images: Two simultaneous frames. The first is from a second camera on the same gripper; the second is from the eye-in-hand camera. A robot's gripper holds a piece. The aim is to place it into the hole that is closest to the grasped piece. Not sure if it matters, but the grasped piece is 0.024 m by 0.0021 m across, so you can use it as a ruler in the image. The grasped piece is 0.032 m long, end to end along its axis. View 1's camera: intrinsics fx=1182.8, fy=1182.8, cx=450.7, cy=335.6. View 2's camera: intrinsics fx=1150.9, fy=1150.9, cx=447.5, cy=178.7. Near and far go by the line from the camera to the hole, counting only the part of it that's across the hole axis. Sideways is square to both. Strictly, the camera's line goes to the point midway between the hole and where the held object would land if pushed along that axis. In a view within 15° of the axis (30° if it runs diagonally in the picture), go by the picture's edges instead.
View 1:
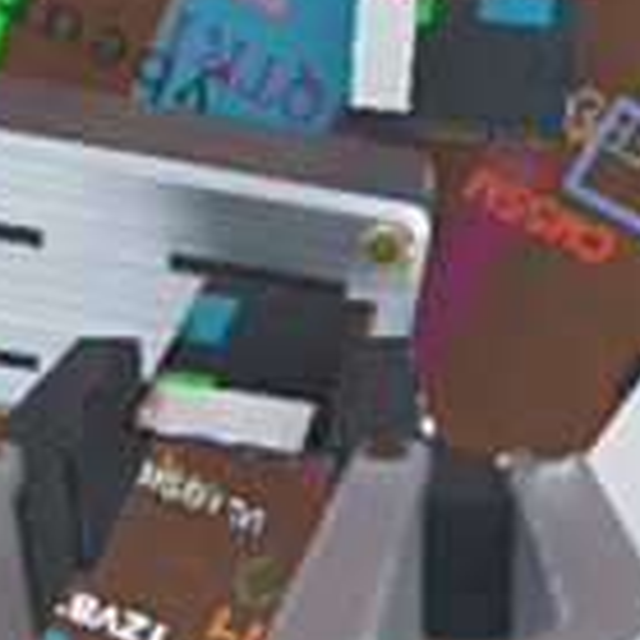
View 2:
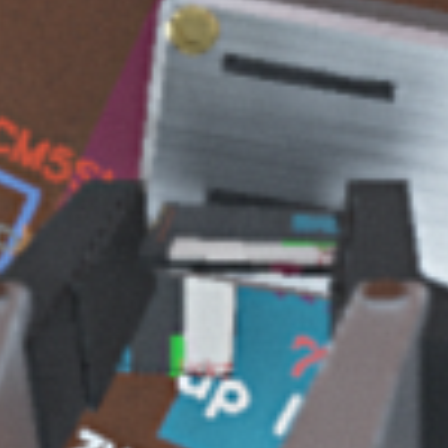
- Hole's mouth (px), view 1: [258, 276]
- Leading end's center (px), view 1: [292, 294]
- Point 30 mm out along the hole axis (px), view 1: [218, 387]
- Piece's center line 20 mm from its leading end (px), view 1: [253, 382]
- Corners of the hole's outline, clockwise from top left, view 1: [169, 251], [347, 282], [344, 301], [167, 270]
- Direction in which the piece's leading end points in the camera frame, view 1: [0.13, -0.57, 0.81]
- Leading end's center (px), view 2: [248, 213]
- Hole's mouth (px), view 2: [288, 210]
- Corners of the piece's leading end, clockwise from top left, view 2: [163, 201], [332, 211], [331, 225], [163, 215]
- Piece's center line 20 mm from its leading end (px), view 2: [245, 244]
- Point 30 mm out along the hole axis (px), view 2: [263, 285]
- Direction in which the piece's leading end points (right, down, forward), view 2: [-0.15, -0.17, 0.97]
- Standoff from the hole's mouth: 4 mm
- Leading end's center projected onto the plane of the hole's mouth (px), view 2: [252, 205]
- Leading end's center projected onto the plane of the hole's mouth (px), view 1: [295, 282]
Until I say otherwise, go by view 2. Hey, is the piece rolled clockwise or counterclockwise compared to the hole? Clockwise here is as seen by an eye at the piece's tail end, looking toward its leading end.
Counterclockwise
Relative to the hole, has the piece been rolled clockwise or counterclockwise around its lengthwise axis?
Counterclockwise
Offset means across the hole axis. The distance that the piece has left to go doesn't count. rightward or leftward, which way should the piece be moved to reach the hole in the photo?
rightward
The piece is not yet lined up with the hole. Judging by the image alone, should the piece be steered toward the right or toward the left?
Toward the right
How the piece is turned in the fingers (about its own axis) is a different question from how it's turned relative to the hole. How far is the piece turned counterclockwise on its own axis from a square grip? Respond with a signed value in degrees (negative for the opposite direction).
-5.2
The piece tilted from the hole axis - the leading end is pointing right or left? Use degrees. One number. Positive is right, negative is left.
-3.8
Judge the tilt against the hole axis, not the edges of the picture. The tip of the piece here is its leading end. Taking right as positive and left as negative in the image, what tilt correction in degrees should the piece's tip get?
3.8°
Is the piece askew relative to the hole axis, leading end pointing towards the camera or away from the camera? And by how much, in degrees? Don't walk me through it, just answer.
8.5° away
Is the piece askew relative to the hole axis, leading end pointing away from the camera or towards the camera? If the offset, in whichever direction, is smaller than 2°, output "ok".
Away
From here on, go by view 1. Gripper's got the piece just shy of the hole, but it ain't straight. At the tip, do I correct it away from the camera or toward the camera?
Away
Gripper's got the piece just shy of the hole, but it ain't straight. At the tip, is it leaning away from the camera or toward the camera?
Toward
